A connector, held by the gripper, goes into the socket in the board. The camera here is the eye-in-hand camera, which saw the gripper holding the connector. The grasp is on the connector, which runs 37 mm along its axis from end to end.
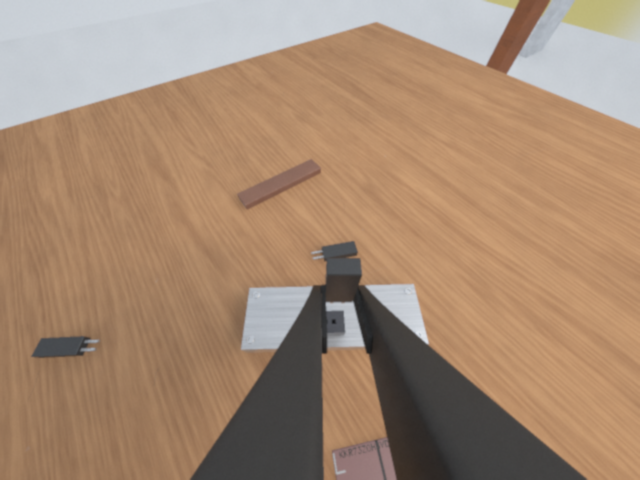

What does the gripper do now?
Move the connector 2 mm left and 1 mm up in the image. Then slide it straight in.
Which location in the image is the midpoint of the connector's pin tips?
(337, 302)
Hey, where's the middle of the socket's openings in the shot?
(329, 321)
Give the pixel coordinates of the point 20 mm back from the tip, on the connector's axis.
(340, 285)
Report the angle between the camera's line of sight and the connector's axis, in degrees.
18.0
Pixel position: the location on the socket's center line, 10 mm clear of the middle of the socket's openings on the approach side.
(330, 317)
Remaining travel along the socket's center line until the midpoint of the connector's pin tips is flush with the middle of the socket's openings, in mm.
Hard to tell from nearly end-on: about 34 to 50 mm. A look from the side would settle it.
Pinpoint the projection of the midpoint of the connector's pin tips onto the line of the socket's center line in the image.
(332, 298)
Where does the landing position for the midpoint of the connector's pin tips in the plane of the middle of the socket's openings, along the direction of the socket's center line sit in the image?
(332, 324)
